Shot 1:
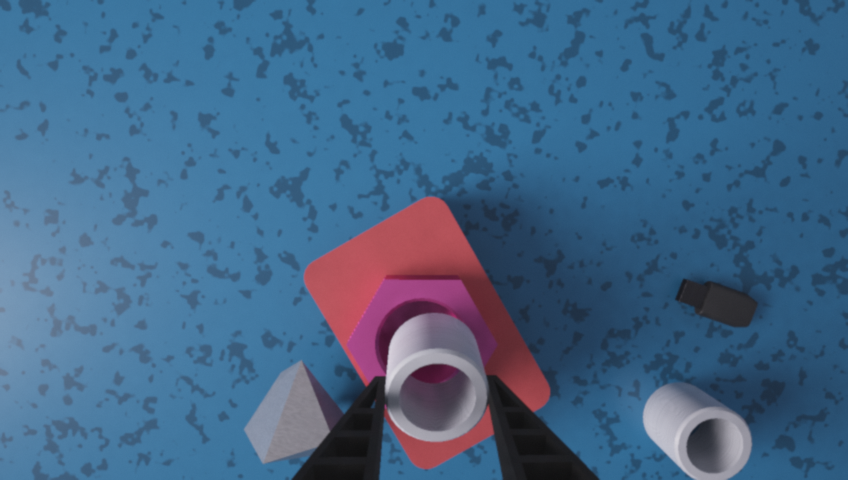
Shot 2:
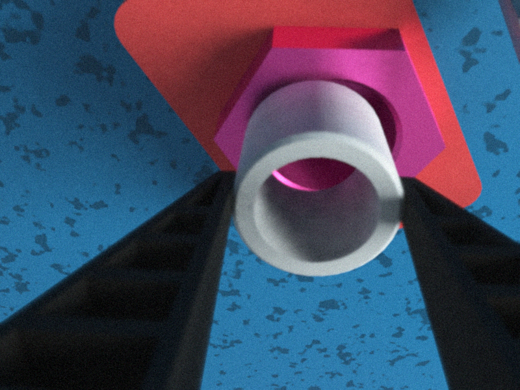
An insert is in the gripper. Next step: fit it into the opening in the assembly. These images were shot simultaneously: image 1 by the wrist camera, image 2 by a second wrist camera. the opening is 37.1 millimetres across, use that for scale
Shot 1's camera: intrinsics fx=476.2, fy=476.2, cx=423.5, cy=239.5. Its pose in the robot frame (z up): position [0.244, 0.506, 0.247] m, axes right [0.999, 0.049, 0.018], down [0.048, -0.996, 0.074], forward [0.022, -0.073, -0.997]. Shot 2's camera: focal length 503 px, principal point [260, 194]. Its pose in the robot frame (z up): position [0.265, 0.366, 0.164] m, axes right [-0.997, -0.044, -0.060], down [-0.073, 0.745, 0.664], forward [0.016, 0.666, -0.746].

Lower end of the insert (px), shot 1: [433, 354]
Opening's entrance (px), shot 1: [422, 344]
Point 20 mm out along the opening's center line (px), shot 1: [423, 360]
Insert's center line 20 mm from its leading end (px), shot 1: [435, 380]
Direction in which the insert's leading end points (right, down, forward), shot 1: [-0.02, -0.25, 0.97]
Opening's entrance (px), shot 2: [328, 143]
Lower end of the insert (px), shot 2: [312, 147]
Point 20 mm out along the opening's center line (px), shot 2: [331, 190]
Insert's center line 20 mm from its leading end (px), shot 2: [314, 185]
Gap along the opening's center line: 5.5 mm
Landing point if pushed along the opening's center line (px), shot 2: [312, 135]
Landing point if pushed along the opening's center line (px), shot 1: [433, 350]
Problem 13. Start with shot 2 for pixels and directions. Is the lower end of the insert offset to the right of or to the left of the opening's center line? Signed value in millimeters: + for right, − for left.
-4.3
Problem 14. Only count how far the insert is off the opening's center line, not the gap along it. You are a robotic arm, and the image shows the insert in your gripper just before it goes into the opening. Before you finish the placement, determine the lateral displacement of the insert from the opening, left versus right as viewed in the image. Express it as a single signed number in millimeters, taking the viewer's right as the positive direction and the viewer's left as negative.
-4.3 mm
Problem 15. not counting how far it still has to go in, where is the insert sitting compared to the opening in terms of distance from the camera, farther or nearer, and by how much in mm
nearer, 2.9 mm
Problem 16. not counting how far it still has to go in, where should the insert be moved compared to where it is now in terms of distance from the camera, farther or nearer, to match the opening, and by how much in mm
farther, 2.9 mm
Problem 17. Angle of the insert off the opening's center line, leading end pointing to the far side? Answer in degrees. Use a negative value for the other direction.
10.1
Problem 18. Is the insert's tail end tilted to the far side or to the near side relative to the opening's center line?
Near side
